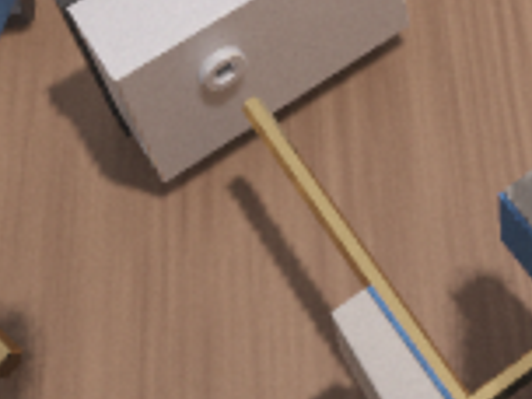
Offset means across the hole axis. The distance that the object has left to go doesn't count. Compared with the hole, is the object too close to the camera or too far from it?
Too close
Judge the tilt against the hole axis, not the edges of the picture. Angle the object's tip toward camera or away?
toward
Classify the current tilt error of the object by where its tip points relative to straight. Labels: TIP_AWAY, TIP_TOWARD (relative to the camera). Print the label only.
TIP_AWAY
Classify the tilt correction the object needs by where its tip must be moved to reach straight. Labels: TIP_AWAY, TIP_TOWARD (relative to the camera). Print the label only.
TIP_TOWARD
